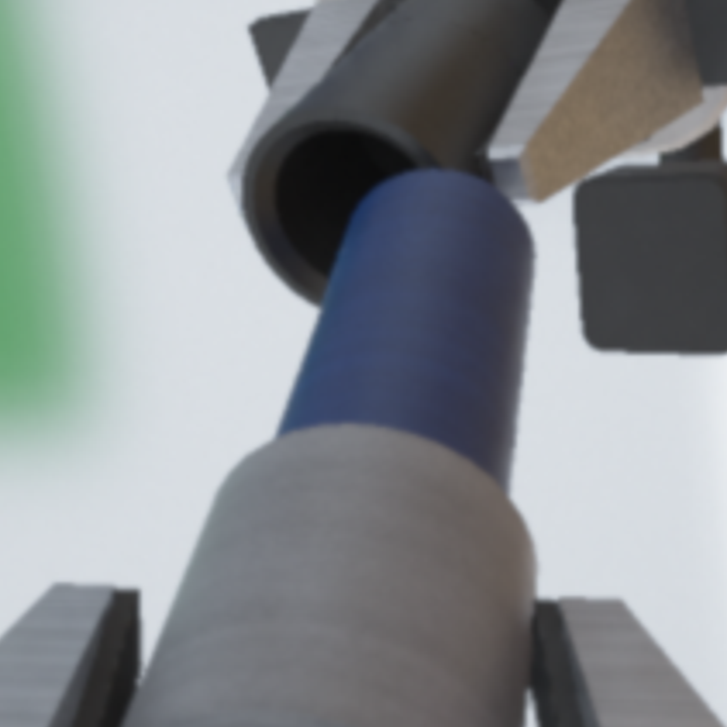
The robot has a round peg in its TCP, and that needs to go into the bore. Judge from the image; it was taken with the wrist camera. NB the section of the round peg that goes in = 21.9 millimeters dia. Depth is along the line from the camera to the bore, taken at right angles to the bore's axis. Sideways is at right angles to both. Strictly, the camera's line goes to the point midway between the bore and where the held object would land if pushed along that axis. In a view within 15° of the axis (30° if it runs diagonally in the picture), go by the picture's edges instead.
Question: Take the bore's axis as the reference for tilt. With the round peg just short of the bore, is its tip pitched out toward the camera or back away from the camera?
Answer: Back away from the camera

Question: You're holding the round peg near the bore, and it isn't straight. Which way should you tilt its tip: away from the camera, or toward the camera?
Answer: toward

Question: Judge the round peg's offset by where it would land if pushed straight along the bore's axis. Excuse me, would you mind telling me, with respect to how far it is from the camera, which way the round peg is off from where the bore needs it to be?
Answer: Too near the camera

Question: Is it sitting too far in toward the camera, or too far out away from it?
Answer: Too far in toward the camera

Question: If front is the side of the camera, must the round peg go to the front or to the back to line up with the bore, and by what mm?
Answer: To the back, 7.9 mm.

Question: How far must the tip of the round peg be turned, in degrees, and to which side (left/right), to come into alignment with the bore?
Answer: 10.4 degrees, right

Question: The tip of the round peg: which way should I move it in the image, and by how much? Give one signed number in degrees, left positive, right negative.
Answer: -10.4°

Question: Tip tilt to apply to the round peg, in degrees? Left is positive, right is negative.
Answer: -10.4°

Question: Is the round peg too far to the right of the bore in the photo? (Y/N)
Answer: Y

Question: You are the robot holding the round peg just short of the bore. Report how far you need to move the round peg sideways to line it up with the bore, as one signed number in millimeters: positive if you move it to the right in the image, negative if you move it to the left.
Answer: -10.7 mm

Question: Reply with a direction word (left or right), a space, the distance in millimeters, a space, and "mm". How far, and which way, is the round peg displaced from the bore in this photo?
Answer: right 10.7 mm
